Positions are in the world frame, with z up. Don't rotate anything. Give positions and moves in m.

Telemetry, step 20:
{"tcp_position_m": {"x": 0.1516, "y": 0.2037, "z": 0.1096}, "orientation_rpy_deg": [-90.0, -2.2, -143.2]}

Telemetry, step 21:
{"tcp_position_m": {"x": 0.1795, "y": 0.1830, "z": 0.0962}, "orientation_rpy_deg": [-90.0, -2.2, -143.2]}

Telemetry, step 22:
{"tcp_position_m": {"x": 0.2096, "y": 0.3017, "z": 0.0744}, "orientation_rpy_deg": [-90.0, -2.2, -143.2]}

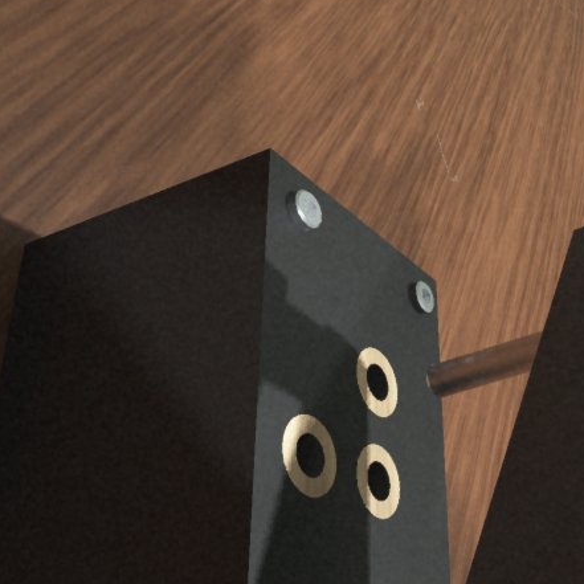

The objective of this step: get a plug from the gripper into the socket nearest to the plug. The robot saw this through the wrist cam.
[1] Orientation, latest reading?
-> [-90.0, -2.2, -143.2]
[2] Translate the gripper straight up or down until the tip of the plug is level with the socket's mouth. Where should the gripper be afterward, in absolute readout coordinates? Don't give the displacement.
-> {"x": 0.2096, "y": 0.3017, "z": 0.0657}
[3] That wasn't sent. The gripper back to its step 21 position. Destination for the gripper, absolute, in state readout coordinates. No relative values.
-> {"x": 0.1795, "y": 0.1830, "z": 0.0962}
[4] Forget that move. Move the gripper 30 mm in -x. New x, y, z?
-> {"x": 0.1796, "y": 0.3017, "z": 0.0744}
